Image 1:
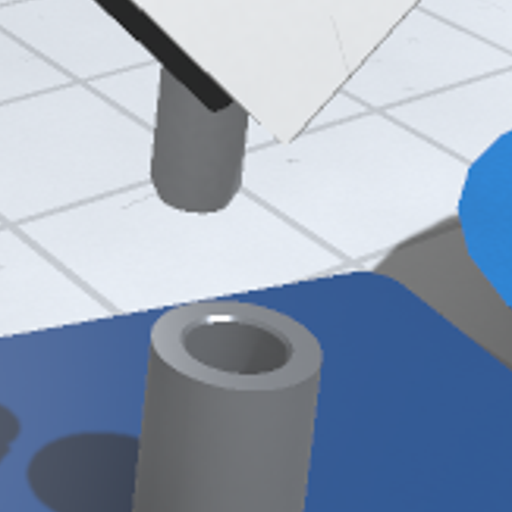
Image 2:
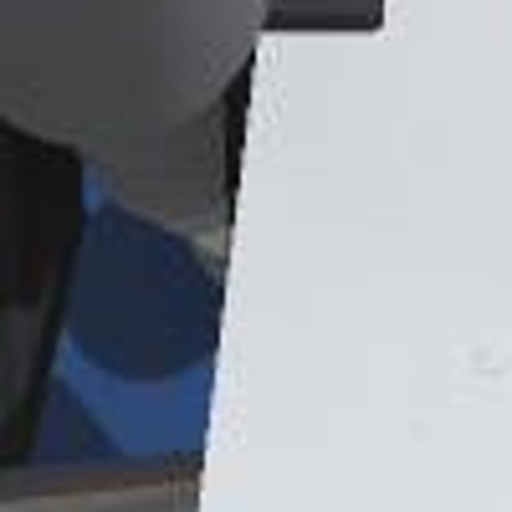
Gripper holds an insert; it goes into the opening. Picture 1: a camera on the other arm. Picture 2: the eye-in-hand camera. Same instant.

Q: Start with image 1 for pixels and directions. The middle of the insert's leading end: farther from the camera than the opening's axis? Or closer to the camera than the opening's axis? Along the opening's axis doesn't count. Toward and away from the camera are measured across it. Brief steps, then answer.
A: Image 1: leading end at x=193, y=196, opening at x=236, y=343
Image 2: leading end at x=198, y=180, opening at x=259, y=159
Let g be the gap along the axis, d the offset away from image 1's camera, and s the offset to the right in image 1
s ≈ -4.1 mm
In image 1 it looks 9.3 mm out along the axis: 0.88 g + 0.48 d + 0.01 s = 9.3
In image 2 it looks -3.7 mm across the axis (right is positive): -0.67 d + 0.75 s = -3.7
Solving: g = 10.1 mm, d = 0.9 mm
Answer: Farther
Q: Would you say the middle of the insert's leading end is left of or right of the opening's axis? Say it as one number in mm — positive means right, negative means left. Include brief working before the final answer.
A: Leading end at x=193, y=196, opening at x=236, y=343
Gap along the axis ≈ 10.2 mm
Pushed straight in, it lands at x=179, y=329
Its miss has a component of 58.7 px left
Scale that way ≈ 14.15 px/mm
Offset = 58.7 / 14.15 = 4.1 mm
Answer: -4.1
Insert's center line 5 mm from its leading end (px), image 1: x=200, y=130
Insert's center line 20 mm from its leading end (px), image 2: x=162, y=98
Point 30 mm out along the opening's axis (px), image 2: x=221, y=33
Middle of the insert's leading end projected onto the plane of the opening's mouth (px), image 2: x=213, y=214
